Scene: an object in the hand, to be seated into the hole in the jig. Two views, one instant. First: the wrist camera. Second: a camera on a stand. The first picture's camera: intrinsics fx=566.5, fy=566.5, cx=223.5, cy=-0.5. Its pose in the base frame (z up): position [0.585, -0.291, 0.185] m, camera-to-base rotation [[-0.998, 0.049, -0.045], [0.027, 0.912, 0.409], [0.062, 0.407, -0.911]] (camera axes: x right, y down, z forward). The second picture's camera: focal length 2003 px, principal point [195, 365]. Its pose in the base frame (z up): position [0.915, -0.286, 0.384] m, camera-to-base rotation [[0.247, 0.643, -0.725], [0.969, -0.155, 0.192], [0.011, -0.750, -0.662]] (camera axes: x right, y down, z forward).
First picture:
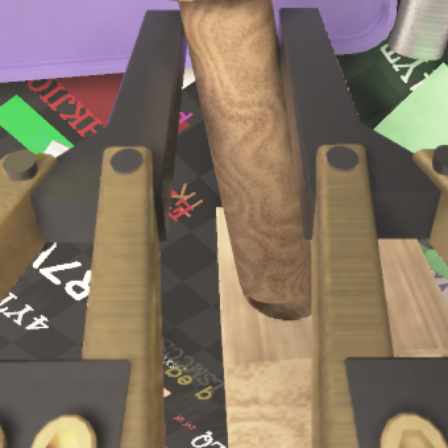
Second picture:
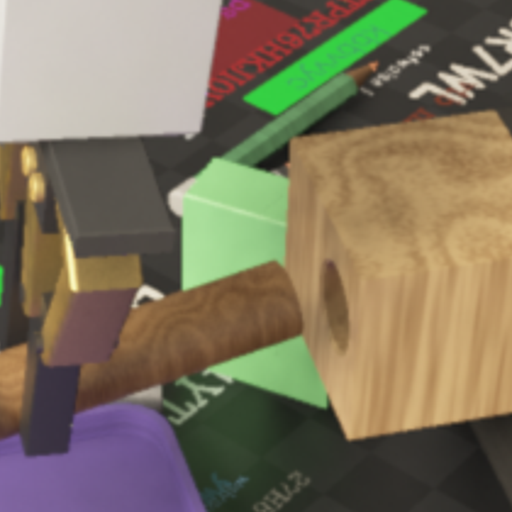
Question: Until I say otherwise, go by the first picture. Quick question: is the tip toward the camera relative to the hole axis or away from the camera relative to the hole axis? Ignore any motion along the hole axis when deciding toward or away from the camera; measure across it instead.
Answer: Toward
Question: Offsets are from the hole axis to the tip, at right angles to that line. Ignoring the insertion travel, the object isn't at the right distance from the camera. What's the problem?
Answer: It's too close to the camera.
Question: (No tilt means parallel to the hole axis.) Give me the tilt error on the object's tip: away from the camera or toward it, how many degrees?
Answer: Toward the camera, 4°
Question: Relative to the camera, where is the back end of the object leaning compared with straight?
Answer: Away from the camera
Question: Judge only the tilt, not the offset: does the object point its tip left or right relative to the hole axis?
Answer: Right
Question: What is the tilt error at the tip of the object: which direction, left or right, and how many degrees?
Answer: Right, 9°
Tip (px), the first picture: [276, 271]
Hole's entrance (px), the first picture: [284, 279]
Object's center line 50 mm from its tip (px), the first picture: [242, 93]
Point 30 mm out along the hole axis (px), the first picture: [286, 194]
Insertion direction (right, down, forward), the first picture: [0.03, 0.91, 0.41]
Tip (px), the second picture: [285, 298]
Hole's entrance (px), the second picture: [334, 307]
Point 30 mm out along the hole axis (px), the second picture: [213, 326]
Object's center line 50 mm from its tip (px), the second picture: [87, 366]
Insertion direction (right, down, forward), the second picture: [0.97, -0.15, 0.19]
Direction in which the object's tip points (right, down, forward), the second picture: [0.92, -0.32, 0.23]
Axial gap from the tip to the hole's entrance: 0.0135 m
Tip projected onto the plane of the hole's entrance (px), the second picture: [340, 289]
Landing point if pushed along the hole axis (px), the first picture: [275, 308]
